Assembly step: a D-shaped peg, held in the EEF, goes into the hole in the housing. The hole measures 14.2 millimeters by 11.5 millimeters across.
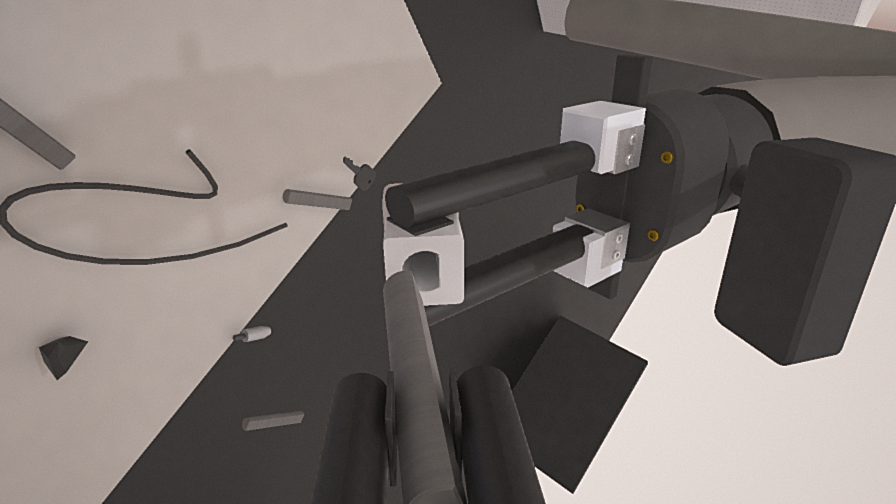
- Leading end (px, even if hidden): [405, 288]
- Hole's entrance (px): [424, 272]
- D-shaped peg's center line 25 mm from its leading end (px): [413, 339]
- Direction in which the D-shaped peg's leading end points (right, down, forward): [-0.16, -0.44, 0.89]
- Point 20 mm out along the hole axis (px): [427, 307]
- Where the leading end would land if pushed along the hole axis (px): [405, 272]
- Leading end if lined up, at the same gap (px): [426, 288]

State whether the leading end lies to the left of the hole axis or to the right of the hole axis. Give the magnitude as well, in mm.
6.1 mm left

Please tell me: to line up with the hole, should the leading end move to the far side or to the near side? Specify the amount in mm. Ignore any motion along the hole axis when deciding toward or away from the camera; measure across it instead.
0.2 mm to the far side

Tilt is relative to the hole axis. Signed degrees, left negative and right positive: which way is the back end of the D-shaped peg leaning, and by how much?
+4.7°

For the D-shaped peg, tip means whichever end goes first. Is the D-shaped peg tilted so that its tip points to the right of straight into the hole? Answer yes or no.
no

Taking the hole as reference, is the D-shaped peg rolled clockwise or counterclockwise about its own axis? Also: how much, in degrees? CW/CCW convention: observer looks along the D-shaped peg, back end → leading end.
15.7 degrees counterclockwise

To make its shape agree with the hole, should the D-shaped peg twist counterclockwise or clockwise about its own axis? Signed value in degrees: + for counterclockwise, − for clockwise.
-15.7
